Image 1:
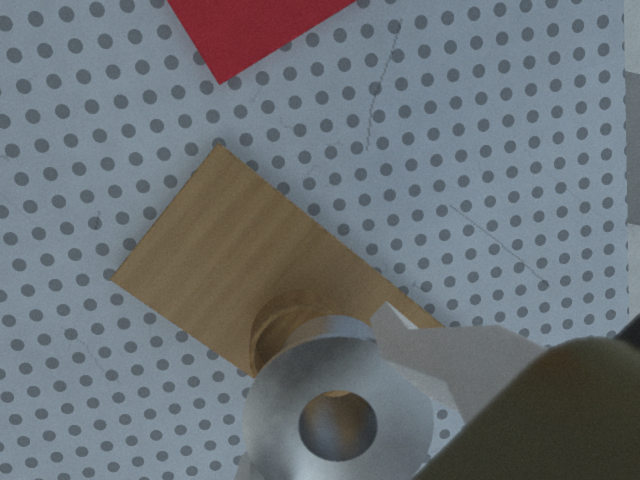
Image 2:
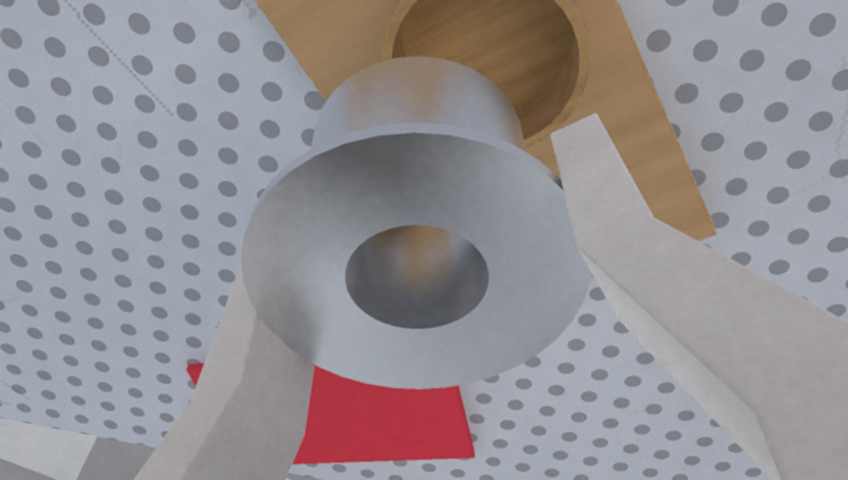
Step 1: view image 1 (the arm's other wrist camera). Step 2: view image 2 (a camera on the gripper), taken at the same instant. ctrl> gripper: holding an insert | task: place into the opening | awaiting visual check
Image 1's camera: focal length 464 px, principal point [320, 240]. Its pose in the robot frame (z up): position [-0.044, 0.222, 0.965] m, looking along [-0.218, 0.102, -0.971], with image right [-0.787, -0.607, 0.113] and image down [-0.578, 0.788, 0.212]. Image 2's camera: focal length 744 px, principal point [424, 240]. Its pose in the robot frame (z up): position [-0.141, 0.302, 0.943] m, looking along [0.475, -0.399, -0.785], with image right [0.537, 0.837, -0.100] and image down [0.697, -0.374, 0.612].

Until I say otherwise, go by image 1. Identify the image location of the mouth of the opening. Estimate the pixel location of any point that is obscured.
[302, 355]

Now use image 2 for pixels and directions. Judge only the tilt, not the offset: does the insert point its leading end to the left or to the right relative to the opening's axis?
left

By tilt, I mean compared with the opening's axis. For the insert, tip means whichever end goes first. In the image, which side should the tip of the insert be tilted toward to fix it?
Right

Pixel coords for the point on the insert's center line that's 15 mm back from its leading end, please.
[417, 213]

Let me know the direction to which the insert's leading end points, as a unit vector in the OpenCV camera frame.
[0.00, -0.66, 0.76]

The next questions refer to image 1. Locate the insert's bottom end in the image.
[334, 368]

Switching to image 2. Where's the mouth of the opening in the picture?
[484, 67]

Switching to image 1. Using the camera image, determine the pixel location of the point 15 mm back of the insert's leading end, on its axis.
[335, 395]

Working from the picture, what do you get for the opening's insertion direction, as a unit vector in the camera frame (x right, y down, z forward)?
[-0.11, -0.21, 0.97]

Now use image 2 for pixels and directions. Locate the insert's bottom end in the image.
[418, 152]

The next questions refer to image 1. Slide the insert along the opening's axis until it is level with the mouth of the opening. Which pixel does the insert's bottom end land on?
[324, 335]

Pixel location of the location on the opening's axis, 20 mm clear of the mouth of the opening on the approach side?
[308, 386]

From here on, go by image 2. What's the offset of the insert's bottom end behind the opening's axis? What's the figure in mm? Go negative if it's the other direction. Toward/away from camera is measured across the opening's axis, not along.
5.0

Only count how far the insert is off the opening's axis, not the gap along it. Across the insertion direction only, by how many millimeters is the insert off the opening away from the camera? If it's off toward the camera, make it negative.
+5.0 mm

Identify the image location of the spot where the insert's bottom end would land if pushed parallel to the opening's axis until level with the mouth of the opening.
[431, 86]

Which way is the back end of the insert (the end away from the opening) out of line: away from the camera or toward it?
Away from the camera

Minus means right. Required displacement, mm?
-8.6 mm

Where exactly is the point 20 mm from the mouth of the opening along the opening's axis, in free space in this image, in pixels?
[479, 123]

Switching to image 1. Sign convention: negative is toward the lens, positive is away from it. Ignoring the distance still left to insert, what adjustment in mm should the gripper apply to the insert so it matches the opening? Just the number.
5.2
